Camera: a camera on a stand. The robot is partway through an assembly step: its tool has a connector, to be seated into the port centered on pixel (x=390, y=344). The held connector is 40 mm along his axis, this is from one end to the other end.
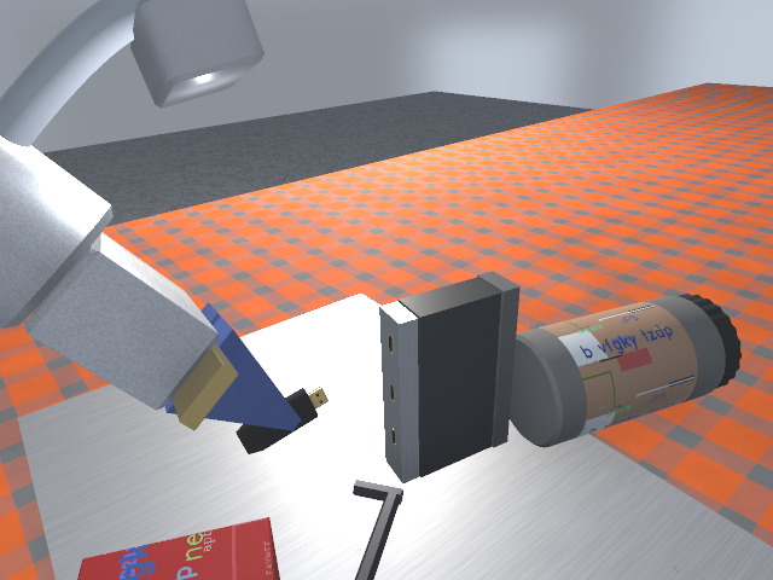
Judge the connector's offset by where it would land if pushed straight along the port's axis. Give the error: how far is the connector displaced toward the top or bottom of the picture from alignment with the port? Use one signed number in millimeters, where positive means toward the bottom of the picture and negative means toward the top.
+11.6 mm
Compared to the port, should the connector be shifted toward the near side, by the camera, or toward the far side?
Toward the near side, 8.5 mm.
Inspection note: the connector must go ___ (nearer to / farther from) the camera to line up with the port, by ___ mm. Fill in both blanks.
Nearer to, 8.5 mm
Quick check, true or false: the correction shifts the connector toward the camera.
True
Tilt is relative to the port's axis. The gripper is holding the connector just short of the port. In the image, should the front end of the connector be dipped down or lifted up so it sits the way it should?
down
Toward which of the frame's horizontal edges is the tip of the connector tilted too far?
Toward the top edge
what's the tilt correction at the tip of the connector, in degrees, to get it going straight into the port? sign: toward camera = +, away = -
-9°
